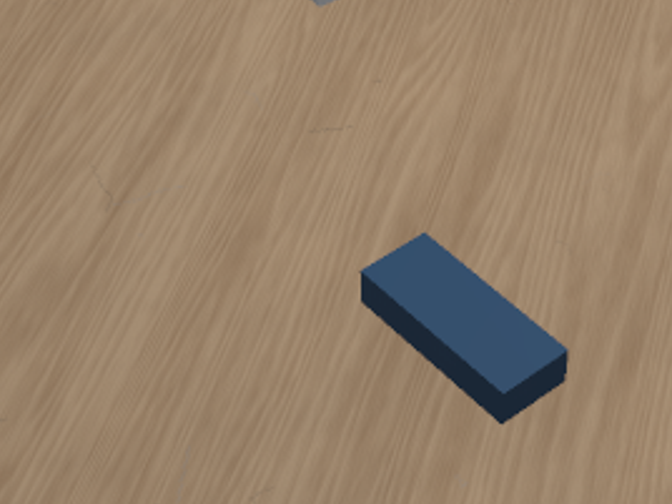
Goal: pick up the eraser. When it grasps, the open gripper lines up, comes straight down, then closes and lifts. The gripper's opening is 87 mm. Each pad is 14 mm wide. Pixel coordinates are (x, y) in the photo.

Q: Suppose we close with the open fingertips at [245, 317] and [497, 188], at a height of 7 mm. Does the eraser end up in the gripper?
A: No.
